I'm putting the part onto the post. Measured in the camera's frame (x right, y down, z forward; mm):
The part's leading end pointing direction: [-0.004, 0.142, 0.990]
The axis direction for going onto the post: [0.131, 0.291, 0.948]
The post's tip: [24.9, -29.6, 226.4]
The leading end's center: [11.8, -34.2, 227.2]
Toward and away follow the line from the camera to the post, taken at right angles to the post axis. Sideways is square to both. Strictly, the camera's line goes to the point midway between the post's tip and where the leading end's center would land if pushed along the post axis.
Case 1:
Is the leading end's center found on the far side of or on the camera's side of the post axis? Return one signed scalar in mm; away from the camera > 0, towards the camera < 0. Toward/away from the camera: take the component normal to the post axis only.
+5.7
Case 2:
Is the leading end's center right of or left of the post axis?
left
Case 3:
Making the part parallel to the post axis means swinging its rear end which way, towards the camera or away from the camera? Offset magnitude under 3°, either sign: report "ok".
away
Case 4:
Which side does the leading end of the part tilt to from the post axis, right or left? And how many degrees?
left, 6.8°
